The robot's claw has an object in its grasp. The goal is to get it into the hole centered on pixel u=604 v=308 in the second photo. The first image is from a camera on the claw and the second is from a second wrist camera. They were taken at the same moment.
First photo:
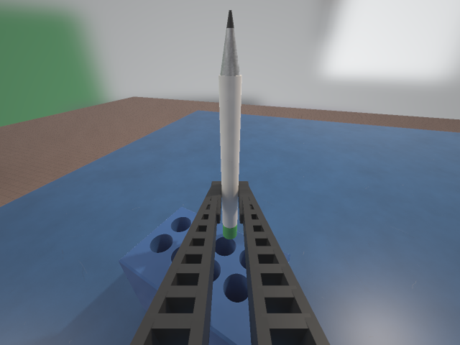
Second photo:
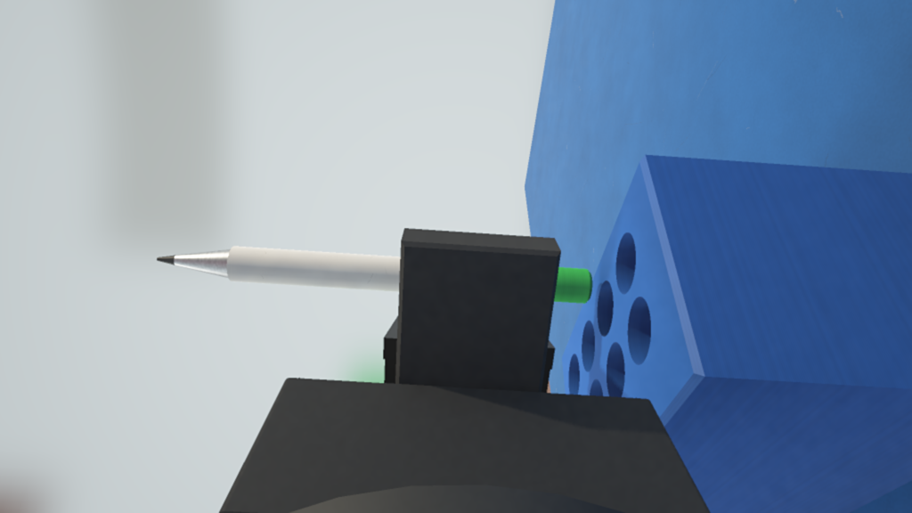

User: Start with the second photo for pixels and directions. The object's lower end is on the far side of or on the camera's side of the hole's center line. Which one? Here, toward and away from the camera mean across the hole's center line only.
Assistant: far side
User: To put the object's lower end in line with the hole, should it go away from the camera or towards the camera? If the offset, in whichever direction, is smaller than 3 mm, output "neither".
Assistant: towards
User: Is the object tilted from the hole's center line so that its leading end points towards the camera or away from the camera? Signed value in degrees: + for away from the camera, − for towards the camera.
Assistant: 0
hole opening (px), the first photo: (224,245)
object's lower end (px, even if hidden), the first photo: (229,234)
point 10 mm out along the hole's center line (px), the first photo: (224,236)
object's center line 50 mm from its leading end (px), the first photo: (230,178)
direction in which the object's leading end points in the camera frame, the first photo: [0.00, 0.85, 0.53]
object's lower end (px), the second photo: (588,286)
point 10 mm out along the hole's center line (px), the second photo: (570,306)
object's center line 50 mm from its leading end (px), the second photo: (421,275)
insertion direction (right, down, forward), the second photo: [1.00, 0.06, 0.02]
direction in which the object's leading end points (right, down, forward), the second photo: [1.00, 0.06, 0.03]
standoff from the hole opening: 3.7 mm
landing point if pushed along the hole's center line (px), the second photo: (601,287)
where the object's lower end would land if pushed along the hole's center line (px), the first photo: (229,237)
